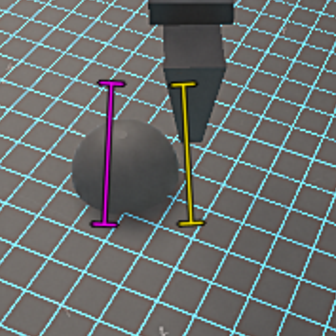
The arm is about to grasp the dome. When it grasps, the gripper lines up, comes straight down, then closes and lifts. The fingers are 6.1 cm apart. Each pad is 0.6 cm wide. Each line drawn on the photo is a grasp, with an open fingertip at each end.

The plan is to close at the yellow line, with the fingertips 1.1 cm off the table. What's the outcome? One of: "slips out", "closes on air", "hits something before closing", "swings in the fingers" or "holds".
closes on air
